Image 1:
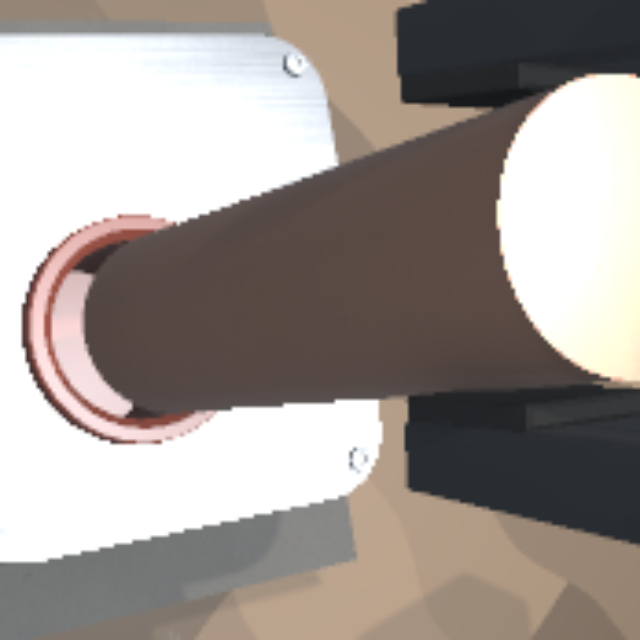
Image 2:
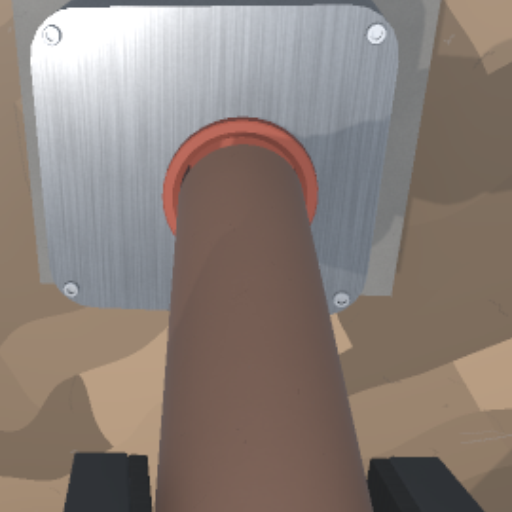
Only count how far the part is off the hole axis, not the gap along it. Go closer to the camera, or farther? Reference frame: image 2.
Farther.

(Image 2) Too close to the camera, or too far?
Too close.

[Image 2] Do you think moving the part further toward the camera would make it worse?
Yes

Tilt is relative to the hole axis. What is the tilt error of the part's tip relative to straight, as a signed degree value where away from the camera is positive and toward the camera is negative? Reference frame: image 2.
-4°

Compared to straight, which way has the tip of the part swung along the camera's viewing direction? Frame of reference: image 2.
Toward the camera

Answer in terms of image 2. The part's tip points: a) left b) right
a

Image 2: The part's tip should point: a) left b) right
b

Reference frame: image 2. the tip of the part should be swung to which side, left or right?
right
